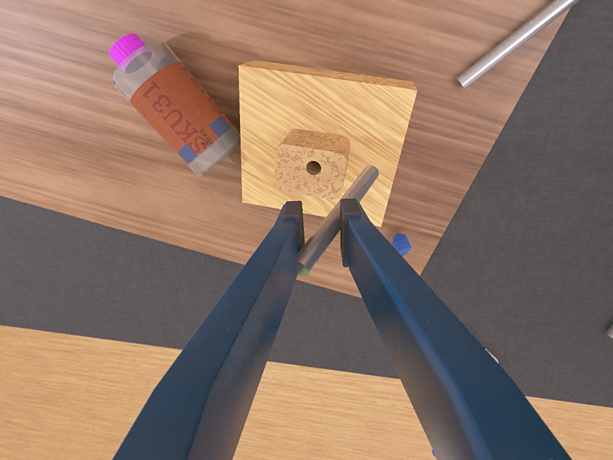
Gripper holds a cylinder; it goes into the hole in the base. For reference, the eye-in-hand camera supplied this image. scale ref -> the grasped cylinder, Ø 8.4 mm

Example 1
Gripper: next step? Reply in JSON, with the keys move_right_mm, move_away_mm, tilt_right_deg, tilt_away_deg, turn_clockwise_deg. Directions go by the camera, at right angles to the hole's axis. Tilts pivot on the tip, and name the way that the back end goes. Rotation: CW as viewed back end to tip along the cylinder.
{"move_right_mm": -31.2, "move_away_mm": 7.8, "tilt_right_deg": 18, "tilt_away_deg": -14, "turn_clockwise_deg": 0}

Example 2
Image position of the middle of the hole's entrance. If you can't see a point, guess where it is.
(313, 168)

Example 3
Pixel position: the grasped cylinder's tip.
(371, 172)

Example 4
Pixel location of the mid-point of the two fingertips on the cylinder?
(321, 225)

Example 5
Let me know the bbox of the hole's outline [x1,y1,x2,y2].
[306, 160, 321, 175]

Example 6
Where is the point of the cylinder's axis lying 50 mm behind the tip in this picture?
(327, 230)

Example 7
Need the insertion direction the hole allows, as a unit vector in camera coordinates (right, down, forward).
[0.17, -0.54, 0.82]

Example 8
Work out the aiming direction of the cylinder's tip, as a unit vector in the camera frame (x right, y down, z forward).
[0.49, -0.62, 0.61]

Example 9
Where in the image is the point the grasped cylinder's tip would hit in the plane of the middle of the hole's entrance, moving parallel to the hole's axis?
(371, 167)

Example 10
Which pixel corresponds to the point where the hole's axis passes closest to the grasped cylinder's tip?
(311, 172)
